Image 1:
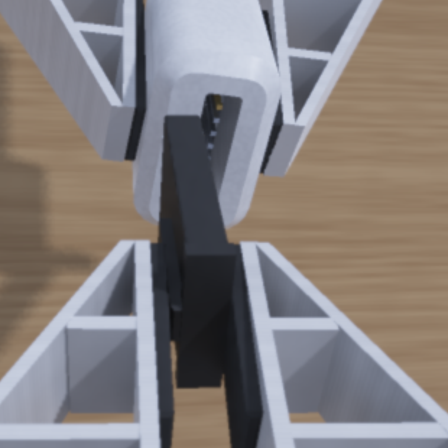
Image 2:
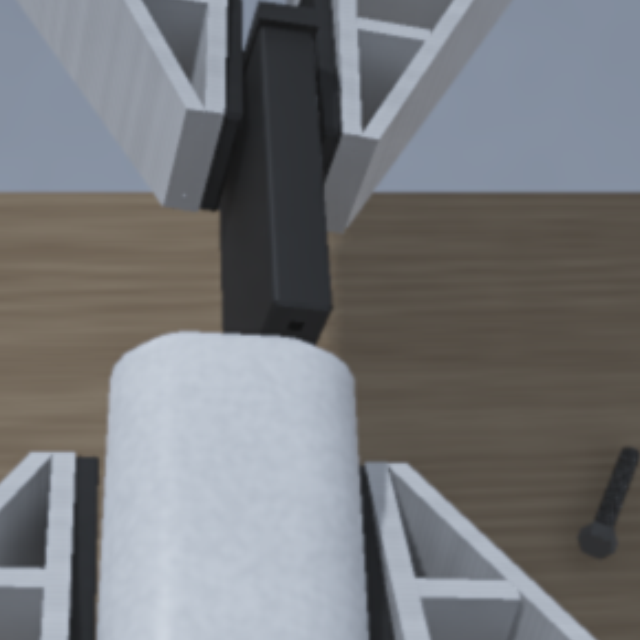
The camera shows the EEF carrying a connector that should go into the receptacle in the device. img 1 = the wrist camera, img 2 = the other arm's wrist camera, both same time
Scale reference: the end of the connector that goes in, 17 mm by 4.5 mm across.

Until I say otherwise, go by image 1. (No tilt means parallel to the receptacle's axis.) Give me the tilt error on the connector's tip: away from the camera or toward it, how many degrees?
Away from the camera, 2°
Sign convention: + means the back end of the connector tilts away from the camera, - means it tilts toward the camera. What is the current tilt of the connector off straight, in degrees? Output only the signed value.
-2
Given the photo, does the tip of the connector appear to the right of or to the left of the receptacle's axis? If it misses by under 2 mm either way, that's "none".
left
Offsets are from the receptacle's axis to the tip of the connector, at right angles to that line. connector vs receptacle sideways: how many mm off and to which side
4.6 mm, left
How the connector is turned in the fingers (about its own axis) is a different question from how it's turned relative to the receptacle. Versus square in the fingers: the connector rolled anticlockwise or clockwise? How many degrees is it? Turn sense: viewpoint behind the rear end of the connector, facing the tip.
0°
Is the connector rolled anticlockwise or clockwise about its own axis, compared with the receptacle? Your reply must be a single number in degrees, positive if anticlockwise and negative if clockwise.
7
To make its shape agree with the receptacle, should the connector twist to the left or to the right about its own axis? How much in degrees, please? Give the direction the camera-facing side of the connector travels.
7° right
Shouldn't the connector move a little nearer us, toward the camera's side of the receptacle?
No
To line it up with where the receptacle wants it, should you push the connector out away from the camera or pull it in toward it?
Push out
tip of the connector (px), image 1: (178, 172)
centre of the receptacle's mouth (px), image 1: (211, 152)
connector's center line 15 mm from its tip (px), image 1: (190, 242)
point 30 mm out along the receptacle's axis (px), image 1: (234, 302)
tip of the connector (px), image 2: (275, 372)
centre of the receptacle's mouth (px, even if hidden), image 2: (212, 428)
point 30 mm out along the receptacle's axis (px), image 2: (214, 138)
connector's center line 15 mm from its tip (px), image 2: (268, 219)
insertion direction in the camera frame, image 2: [-0.01, 0.85, -0.52]
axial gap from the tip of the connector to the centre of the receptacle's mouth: 5.6 mm
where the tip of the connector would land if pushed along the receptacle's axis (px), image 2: (277, 432)
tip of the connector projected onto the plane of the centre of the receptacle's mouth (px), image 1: (175, 148)
